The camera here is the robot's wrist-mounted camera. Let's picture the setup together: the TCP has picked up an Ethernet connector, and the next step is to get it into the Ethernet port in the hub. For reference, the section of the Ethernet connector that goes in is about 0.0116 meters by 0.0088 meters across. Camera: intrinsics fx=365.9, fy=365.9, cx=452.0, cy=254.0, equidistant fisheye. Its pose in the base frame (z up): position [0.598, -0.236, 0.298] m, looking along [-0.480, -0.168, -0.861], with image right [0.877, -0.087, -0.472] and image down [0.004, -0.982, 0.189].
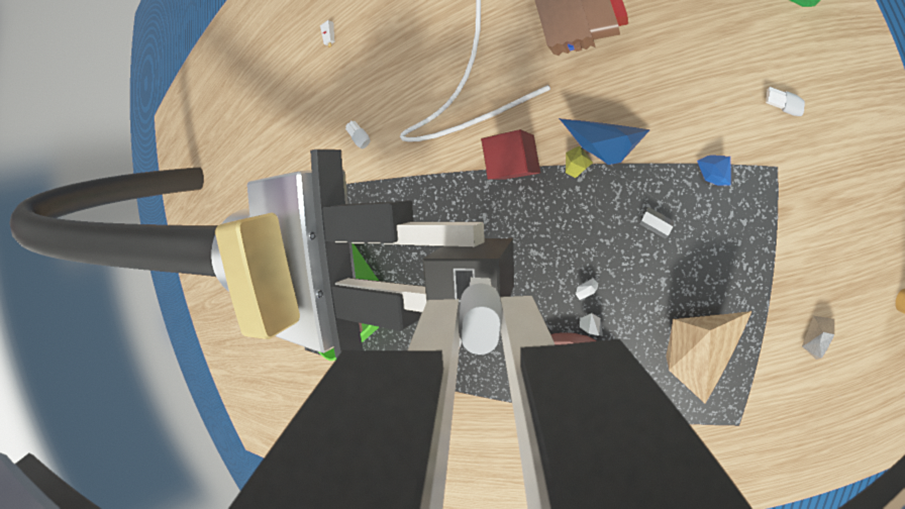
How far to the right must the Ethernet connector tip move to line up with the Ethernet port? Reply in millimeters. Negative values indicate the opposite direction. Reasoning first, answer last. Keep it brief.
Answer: Tip at [479, 294], Ethernet port at [464, 285]
Gap along the axis ≈ 9.9 mm
Pushed straight in, it lands at [484, 285]
Its miss has a component of 20.1 px to the right
Scale that way ≈ 2.63 px/mm
Offset = 20.1 / 2.63 = 7.6 mm
Answer: -7.6
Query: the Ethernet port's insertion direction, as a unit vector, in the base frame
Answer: [-0.22, 0.02, -0.98]
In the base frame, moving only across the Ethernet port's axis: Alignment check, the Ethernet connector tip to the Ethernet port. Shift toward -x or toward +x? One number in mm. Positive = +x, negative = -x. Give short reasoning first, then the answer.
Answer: Move to the right ≈ -7.6 mm, along [0.97, -0.09, -0.22]
Move toward the bottom of the picture ≈ 0.4 mm, along [-0.10, -1.00, 0.00]
x: -7.6 × 0.97 + 0.4 × -0.1 = -7.4 mm
Answer: -7.4
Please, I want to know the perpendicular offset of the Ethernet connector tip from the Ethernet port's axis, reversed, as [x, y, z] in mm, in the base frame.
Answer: [-7.5, 0.3, 1.6]
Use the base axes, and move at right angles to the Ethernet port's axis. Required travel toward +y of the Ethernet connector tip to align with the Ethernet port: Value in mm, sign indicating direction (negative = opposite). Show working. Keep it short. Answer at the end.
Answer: Move to the right ≈ -7.6 mm, along [0.97, -0.09, -0.22]
Move toward the bottom of the picture ≈ 0.4 mm, along [-0.10, -1.00, 0.00]
y: -7.6 × -0.09 + 0.4 × -1.0 = 0.3 mm
Answer: +0.3
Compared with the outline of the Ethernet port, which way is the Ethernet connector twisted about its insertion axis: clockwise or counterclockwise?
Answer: It's twisted clockwise.
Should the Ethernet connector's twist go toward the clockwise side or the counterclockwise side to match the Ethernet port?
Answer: counterclockwise
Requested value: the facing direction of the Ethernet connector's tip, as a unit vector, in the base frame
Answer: [-0.42, 0.03, -0.91]
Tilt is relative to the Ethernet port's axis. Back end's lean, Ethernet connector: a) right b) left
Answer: a
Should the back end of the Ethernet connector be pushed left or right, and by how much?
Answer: Left, 12°
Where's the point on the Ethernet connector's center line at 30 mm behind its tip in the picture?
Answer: [480, 328]
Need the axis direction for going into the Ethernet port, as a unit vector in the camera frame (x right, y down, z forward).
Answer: [0.27, -0.20, 0.94]
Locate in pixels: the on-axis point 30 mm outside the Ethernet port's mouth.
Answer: [440, 313]
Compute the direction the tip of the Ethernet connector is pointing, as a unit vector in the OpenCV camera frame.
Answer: [0.06, -0.20, 0.98]
